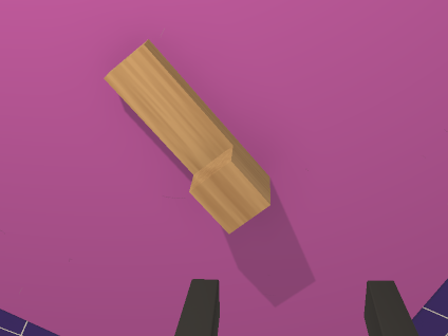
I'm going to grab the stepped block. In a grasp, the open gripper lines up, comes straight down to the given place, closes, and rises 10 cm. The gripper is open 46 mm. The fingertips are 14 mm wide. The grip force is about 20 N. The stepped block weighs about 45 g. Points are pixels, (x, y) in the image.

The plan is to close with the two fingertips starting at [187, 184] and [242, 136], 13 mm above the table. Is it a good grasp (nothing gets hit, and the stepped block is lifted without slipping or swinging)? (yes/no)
yes
